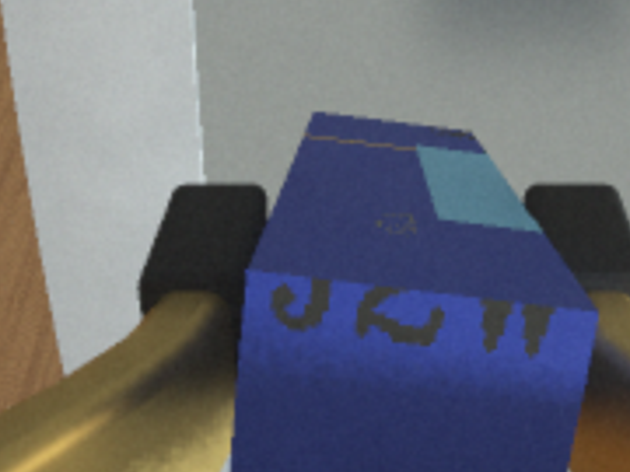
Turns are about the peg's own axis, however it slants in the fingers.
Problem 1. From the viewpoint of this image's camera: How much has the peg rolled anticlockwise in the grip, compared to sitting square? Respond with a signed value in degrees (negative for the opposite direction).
-8
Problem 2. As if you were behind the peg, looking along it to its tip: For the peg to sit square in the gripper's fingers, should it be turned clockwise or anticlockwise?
Anticlockwise
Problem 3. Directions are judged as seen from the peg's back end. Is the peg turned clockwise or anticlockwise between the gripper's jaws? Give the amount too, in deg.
Clockwise, 8 deg
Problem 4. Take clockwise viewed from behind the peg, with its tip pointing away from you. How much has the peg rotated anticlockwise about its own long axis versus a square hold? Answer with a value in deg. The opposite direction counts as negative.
-8
